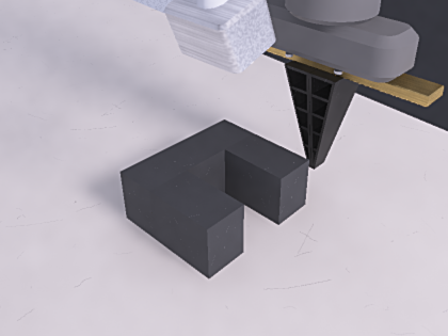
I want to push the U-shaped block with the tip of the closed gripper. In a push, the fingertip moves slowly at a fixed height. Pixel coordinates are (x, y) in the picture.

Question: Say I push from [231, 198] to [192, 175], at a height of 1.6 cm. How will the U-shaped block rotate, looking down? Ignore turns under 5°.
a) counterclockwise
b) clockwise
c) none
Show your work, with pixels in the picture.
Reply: In the picture, it goes mostly left.
The center of mass is at [213, 186].
The push's line passes through the center of mass.
Pushing left, through the center of mass, slides it with almost no turn.
Answer: c
